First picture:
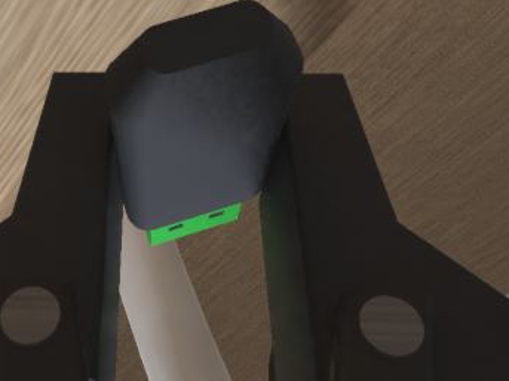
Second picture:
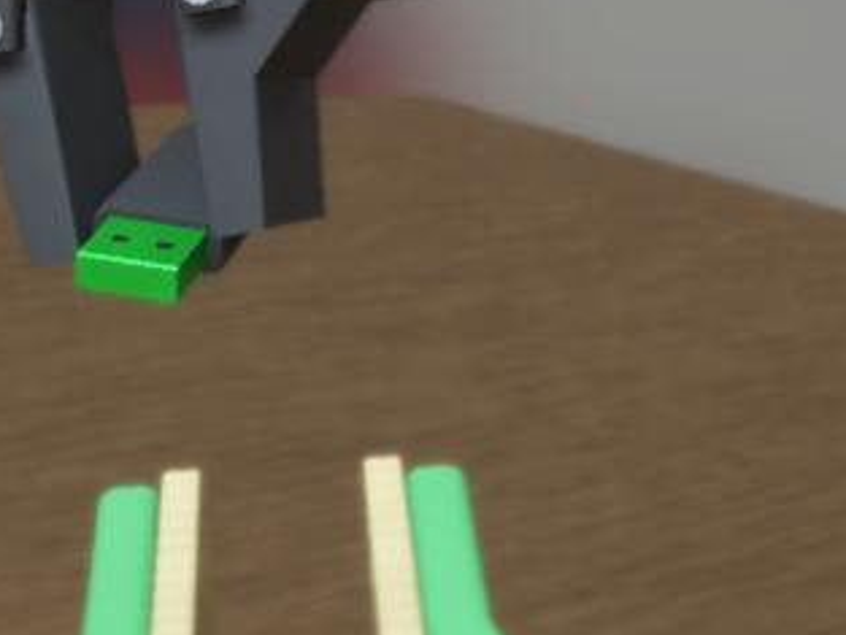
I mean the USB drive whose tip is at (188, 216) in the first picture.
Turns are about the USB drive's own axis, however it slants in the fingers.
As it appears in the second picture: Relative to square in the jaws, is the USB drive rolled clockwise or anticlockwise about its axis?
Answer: Clockwise

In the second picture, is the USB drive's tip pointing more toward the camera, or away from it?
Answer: Toward
